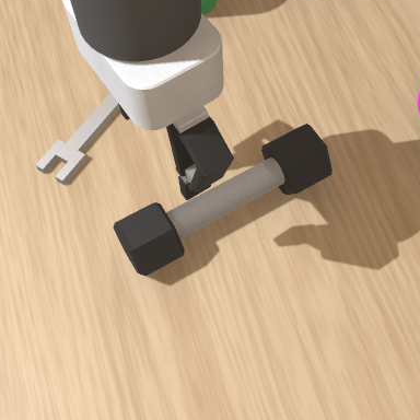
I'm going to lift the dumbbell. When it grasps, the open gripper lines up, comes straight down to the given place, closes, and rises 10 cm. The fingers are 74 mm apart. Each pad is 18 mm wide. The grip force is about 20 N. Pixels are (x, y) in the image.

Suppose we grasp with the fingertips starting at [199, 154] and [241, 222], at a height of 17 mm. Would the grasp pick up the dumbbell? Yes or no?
Yes
